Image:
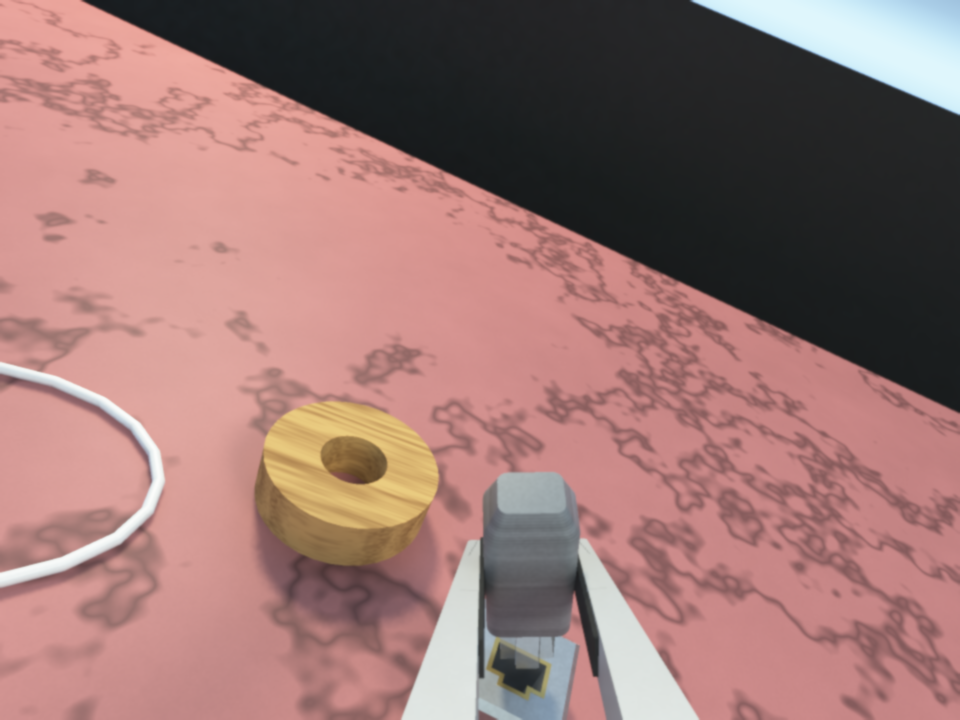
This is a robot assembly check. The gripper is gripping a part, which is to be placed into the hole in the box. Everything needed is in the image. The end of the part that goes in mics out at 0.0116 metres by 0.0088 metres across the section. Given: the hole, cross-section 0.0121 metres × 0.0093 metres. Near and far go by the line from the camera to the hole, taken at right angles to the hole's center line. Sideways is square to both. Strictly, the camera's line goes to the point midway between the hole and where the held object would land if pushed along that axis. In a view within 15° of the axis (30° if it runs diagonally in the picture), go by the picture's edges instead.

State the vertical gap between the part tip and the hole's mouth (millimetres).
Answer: 6.2
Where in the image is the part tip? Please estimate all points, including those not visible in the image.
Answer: [526, 644]
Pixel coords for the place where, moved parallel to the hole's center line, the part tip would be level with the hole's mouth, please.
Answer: [516, 660]
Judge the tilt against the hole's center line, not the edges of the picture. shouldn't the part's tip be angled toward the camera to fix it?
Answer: yes
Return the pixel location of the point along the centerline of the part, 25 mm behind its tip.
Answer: [528, 581]
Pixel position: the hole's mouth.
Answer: [519, 666]
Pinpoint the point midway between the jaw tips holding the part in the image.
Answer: [527, 552]
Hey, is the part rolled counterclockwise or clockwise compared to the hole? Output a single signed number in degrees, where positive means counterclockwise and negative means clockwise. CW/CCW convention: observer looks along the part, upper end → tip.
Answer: 18
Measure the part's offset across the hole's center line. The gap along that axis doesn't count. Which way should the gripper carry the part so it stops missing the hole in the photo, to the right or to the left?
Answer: It should carry it to the right.
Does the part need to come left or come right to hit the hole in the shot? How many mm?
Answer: Right, 1.4 mm
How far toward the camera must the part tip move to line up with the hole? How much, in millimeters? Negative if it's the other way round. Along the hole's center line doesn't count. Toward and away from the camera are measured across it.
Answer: 0.9
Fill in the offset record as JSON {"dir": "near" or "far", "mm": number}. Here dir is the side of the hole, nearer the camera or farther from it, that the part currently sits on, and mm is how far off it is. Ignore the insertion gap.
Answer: {"dir": "far", "mm": 0.9}
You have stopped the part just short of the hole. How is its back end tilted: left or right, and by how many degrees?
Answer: Left, 14°
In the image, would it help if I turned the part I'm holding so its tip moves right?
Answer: No
